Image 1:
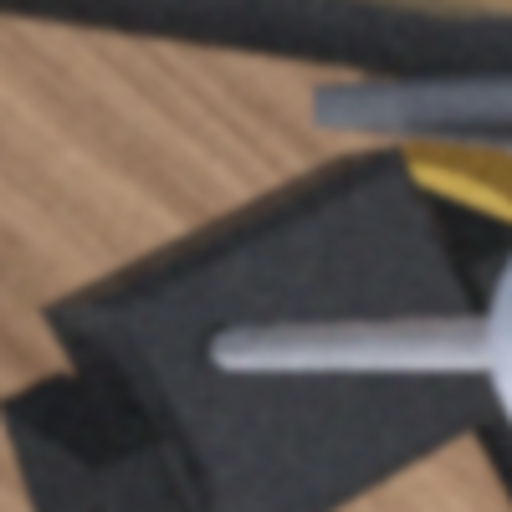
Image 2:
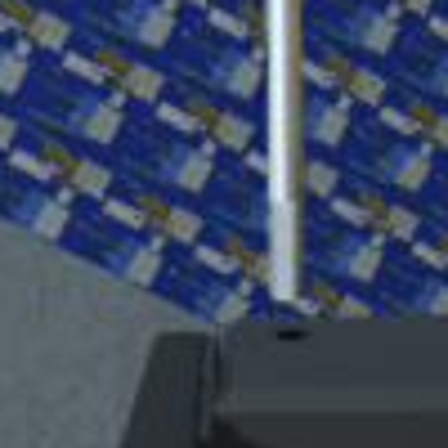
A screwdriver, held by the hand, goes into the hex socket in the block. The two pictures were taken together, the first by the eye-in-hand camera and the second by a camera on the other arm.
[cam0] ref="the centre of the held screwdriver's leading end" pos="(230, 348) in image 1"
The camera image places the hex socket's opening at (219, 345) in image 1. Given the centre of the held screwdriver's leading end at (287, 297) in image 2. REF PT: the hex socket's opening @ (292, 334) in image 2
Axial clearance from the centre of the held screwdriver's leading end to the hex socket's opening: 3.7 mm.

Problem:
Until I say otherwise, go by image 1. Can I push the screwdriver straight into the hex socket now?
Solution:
No. Twist the screwdriver 5.6 deg counterclockwise, as seen from its back end. Then push it straight in.
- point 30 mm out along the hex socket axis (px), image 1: (355, 341)
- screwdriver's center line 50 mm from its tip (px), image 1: (484, 343)
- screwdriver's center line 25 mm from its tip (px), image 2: (284, 43)
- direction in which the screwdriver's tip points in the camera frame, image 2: [0.01, 0.98, 0.20]
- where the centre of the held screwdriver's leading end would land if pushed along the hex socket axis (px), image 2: (287, 334)
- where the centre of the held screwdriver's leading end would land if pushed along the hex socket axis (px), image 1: (215, 349)
